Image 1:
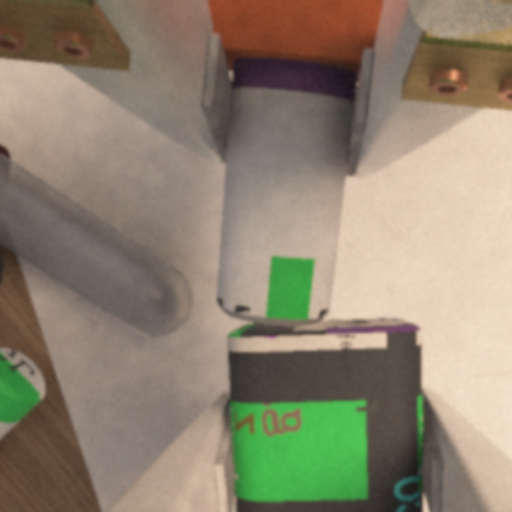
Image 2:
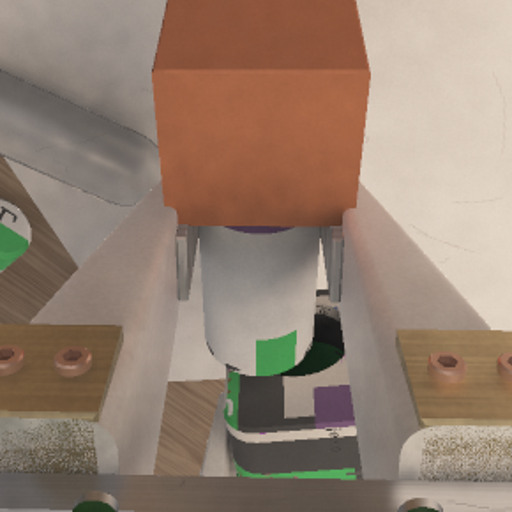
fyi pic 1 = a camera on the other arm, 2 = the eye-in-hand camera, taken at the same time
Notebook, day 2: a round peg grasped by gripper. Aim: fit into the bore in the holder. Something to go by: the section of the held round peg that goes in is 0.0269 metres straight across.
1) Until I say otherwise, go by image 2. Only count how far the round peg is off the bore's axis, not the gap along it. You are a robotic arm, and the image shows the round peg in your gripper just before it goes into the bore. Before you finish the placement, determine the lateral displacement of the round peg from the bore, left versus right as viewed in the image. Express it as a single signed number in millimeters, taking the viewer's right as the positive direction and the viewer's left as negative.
-9.6 mm

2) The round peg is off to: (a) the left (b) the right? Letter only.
a

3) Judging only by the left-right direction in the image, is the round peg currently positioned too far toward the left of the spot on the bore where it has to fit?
Yes

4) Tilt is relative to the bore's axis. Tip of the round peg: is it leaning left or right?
Left.

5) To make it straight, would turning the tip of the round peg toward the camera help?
Yes
